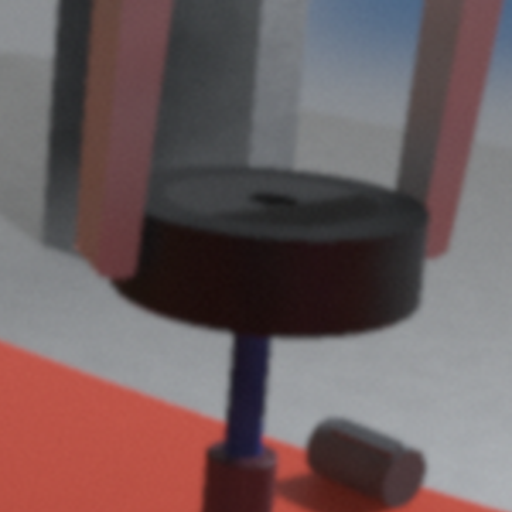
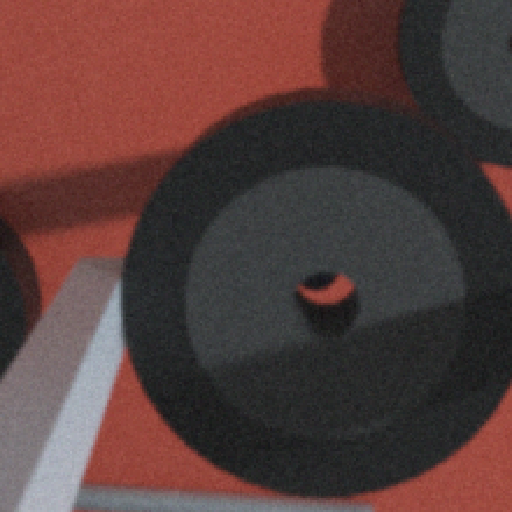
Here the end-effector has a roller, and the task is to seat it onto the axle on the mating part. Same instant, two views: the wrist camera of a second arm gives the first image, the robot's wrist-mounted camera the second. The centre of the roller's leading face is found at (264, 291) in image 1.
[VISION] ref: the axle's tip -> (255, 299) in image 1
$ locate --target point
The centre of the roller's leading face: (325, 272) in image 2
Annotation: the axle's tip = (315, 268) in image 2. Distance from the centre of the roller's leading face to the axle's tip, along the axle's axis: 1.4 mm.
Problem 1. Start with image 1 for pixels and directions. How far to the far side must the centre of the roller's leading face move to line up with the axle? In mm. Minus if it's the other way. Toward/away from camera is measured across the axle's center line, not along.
-0.4
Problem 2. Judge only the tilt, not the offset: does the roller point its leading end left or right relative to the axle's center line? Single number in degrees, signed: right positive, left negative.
0.0
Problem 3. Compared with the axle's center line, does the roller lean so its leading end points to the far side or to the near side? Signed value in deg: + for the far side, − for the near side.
0.0
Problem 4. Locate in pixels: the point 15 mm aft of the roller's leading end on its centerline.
(271, 208)
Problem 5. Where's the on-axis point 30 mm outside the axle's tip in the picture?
(269, 131)
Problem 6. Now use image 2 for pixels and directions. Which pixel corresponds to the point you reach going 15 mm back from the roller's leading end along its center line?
(325, 301)
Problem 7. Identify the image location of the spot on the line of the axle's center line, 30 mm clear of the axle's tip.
(313, 330)
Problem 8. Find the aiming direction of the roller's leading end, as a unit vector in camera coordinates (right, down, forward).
[0.00, -0.17, 0.99]
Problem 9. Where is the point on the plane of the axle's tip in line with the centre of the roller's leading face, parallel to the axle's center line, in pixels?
(325, 270)
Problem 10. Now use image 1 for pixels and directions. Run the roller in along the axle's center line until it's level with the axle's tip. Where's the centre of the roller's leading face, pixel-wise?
(263, 299)
